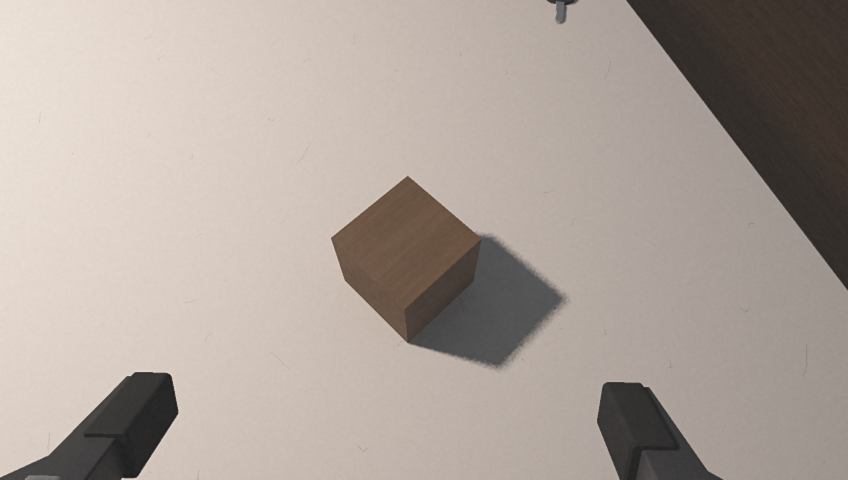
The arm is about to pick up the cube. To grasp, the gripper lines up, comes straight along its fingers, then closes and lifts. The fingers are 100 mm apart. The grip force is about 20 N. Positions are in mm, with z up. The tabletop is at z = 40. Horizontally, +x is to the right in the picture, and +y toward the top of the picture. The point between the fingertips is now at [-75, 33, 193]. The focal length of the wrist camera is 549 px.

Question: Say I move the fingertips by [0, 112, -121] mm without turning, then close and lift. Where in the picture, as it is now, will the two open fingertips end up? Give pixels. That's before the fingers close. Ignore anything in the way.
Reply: [313, 228] and [503, 231]

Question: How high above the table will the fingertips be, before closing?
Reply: 31 mm

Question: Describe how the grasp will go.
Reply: It's held firmly, and lifts cleanly.
